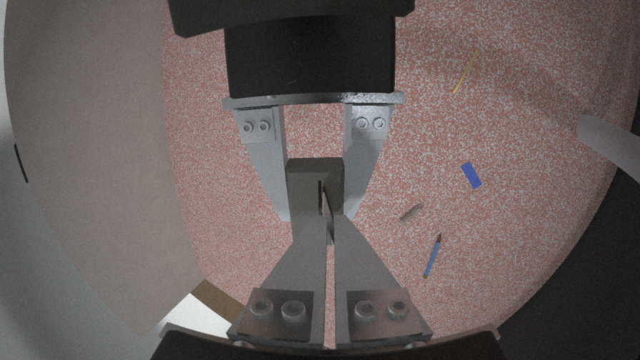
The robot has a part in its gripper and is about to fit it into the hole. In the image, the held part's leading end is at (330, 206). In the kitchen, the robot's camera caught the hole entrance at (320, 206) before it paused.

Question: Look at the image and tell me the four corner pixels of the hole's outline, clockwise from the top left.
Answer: (318, 181), (321, 180), (322, 228), (319, 228)

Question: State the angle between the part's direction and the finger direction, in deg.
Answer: 8

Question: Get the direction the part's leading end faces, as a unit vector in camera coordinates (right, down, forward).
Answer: [0.04, -0.42, 0.90]

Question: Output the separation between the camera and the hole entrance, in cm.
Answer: 12.2 cm

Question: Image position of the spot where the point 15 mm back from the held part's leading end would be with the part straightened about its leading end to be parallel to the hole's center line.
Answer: (331, 223)

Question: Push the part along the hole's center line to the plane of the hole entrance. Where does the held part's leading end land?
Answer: (330, 206)

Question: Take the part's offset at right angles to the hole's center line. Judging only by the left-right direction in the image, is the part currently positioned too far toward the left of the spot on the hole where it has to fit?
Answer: No

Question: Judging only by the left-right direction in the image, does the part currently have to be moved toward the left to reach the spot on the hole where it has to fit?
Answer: Yes

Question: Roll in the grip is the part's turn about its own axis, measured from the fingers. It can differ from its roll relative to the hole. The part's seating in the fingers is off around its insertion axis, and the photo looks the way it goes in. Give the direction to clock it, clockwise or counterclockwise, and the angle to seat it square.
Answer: clockwise, 13°

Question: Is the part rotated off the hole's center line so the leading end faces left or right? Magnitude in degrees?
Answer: 1° right

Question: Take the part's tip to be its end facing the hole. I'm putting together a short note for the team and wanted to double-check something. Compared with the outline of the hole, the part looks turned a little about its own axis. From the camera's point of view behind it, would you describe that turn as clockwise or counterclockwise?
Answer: Counterclockwise

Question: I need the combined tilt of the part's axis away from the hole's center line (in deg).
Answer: 1

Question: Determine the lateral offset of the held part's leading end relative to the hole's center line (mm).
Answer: 5.4
